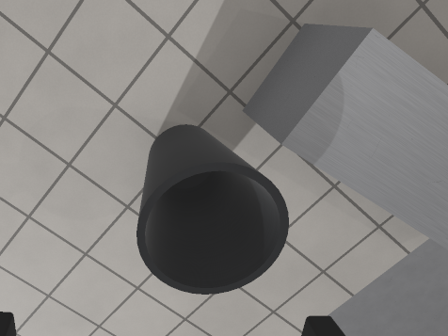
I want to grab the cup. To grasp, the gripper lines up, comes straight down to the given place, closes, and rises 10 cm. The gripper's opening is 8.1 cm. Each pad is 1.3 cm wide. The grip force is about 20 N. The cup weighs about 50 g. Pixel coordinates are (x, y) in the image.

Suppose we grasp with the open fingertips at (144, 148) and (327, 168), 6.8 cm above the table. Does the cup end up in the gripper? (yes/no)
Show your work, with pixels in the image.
Way in: clear.
The fingers overlap it by 2.4 cm from their tips.
They only catch its edge, so the first finger pushes it aside.
Answer: no
